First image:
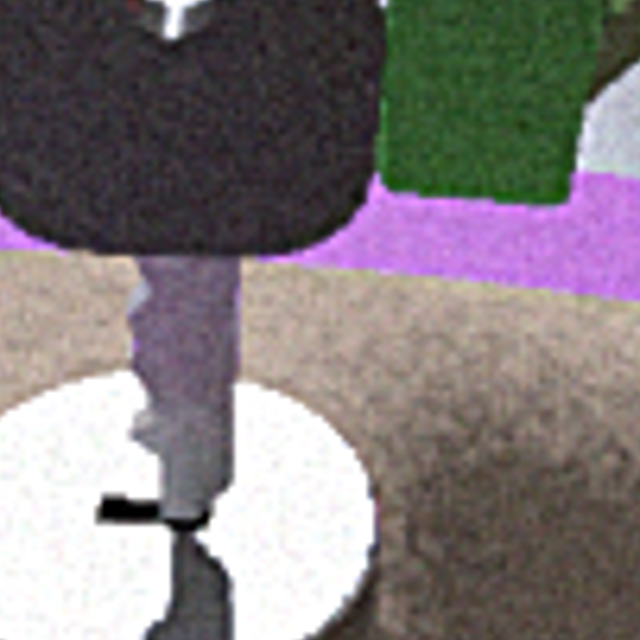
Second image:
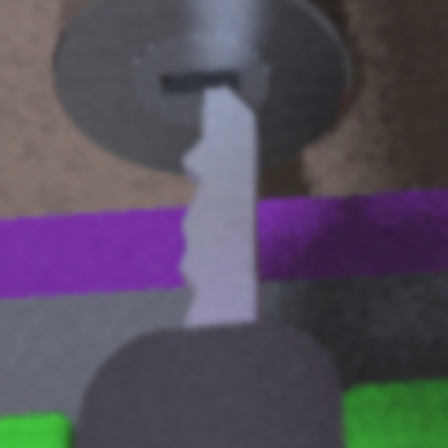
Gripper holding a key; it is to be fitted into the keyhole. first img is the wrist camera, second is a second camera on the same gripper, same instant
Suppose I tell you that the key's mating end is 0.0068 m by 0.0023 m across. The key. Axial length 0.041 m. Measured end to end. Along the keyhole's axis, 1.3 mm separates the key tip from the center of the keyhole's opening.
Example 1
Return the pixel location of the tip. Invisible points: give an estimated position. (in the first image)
(180, 506)

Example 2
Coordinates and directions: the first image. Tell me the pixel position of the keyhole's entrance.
(155, 512)

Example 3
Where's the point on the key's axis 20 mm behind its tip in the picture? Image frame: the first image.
(176, 253)

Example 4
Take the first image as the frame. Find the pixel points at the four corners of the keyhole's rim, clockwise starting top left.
(98, 493), (217, 500), (212, 533), (92, 525)

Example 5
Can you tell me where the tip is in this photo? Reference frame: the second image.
(218, 97)

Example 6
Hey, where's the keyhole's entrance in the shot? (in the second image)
(200, 81)

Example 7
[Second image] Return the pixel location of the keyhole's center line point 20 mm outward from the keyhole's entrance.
(193, 303)

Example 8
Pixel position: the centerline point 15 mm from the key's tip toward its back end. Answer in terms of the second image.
(216, 260)

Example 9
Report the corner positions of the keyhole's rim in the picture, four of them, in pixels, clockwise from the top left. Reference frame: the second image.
(158, 73), (238, 67), (242, 89), (163, 95)

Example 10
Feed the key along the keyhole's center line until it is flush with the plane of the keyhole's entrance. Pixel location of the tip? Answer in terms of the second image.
(219, 84)

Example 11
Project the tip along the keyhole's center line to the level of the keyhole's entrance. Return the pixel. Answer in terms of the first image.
(180, 521)

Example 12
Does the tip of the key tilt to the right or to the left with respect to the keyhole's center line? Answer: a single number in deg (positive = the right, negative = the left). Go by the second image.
0

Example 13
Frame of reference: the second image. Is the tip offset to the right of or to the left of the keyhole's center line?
right
